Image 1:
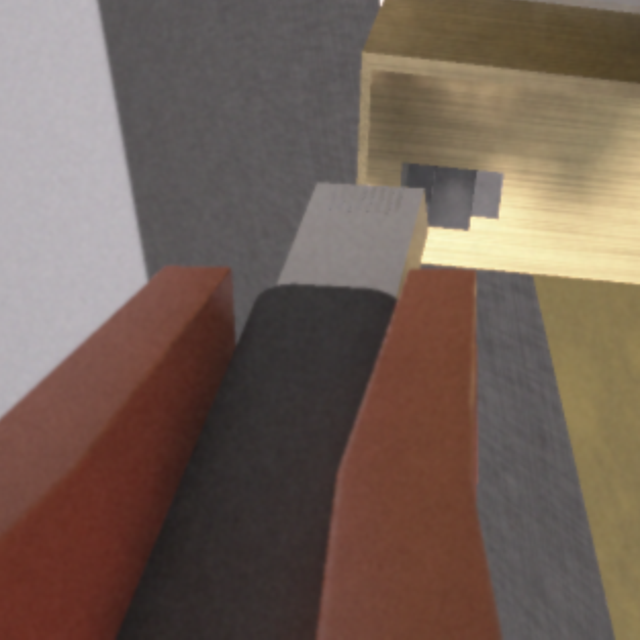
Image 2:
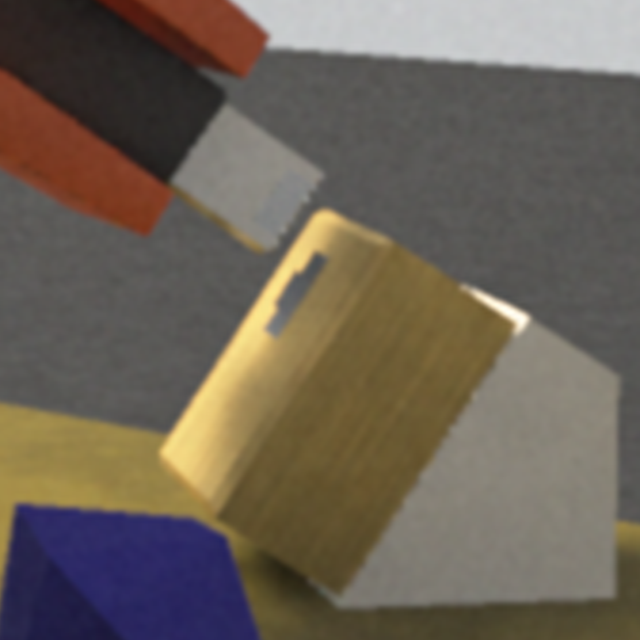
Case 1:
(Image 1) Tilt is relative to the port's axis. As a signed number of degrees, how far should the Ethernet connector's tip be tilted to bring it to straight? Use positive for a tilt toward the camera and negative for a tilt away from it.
-9°
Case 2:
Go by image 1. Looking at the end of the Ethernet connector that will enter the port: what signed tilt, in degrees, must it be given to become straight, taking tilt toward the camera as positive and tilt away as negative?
-9°
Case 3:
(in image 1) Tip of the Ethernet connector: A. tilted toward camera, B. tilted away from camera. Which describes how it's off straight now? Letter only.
A
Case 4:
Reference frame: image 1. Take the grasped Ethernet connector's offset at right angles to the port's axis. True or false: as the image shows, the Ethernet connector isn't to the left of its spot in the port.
False
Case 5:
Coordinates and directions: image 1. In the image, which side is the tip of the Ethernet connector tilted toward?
Right
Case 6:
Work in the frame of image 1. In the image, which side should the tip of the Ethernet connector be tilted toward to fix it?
Left
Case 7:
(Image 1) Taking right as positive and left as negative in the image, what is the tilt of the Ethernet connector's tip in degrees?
2°
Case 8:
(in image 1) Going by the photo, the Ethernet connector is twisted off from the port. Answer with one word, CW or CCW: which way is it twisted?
CCW
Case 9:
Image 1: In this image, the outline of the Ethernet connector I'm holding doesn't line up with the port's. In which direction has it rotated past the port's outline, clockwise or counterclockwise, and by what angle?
Counterclockwise, 7°.
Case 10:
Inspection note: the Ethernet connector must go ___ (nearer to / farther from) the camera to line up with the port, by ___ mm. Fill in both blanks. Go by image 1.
Farther from, 1 mm
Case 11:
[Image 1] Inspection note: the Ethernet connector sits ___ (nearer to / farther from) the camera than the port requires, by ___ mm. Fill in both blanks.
Nearer to, 1 mm
